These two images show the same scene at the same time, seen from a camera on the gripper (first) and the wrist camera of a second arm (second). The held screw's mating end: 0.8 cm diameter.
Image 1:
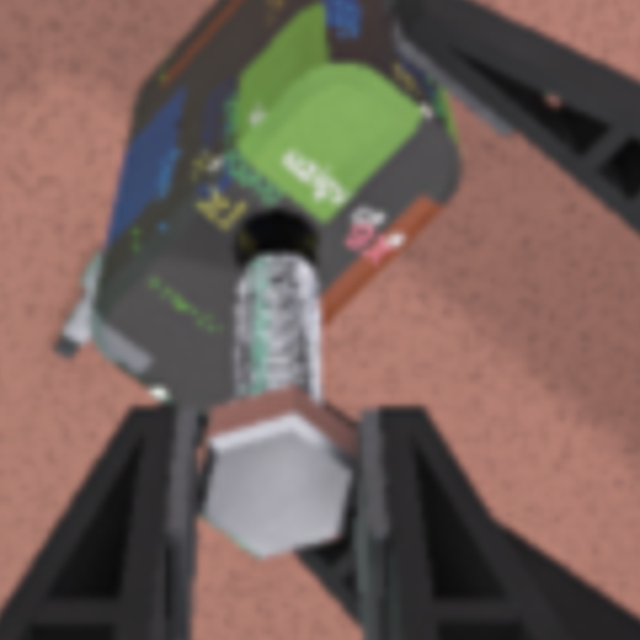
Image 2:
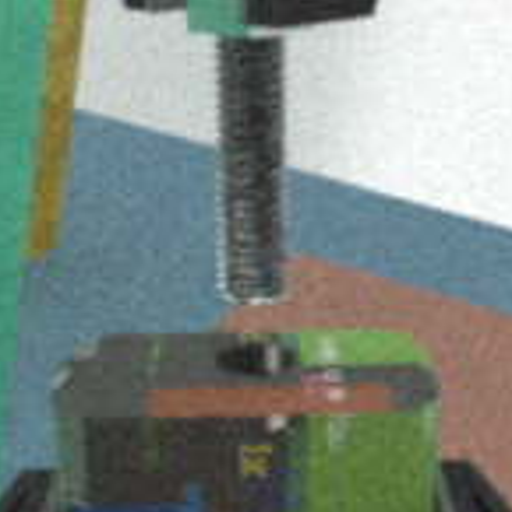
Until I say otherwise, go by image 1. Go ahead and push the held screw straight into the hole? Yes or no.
Yes. It's lined up and straight, so push it straight in.
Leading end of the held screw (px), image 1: [278, 287]
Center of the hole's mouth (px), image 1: [277, 248]
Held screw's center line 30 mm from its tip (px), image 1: [277, 459]
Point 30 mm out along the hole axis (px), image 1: [276, 404]
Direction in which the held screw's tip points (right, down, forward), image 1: [-0.02, -0.42, 0.91]
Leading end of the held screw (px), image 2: [253, 293]
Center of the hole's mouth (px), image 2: [254, 359]
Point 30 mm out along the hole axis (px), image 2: [251, 102]
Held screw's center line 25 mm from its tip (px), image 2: [250, 71]
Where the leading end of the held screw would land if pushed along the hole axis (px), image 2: [254, 360]
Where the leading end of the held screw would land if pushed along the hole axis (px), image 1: [278, 249]
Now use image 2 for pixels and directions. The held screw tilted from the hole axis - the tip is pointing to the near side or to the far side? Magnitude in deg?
0°
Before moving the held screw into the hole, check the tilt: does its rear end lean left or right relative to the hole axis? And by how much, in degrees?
0°
